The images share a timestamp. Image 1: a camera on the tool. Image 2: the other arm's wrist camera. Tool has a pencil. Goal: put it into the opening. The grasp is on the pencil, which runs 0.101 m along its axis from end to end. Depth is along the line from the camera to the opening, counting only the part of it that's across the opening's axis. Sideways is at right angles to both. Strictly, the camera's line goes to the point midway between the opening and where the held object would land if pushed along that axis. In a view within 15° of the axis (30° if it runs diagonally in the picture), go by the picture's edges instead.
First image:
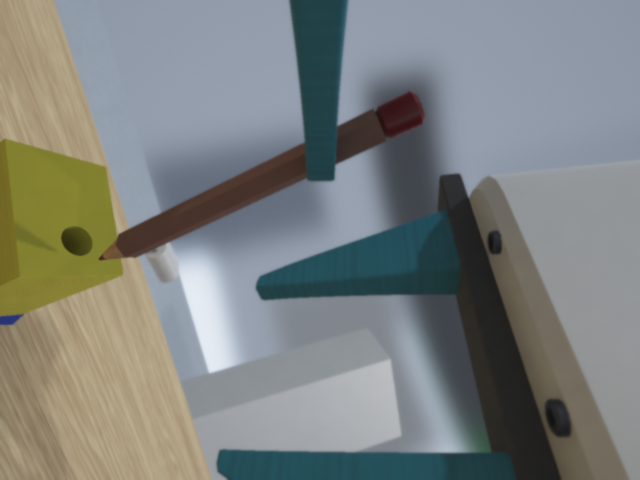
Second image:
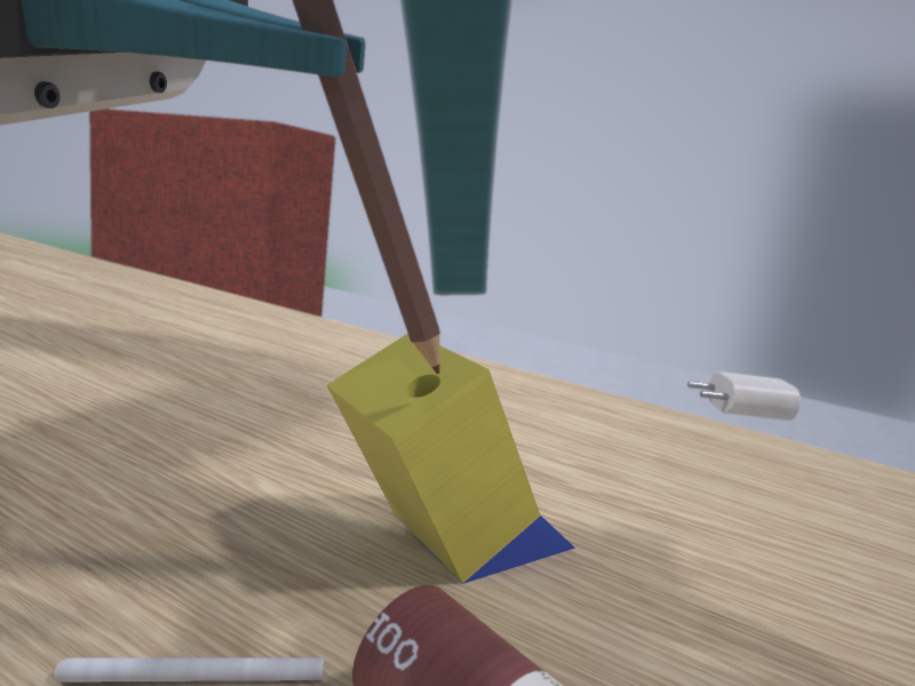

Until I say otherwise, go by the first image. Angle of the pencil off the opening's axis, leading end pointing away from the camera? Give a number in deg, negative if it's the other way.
-7
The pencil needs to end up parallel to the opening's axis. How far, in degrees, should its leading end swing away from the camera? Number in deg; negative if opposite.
7
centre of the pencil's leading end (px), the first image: (99, 259)
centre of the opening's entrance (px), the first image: (77, 240)
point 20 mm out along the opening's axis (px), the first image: (123, 219)
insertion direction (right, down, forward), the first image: [-0.89, 0.31, 0.35]
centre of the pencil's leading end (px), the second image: (438, 373)
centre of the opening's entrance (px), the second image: (423, 385)
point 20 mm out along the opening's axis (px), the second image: (395, 321)
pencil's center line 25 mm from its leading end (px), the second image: (407, 280)
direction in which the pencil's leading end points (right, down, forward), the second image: [0.28, 0.88, 0.39]
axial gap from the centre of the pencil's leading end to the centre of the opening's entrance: 5.4 mm
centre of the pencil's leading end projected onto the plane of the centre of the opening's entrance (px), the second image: (445, 390)
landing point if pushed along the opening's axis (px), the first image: (87, 264)
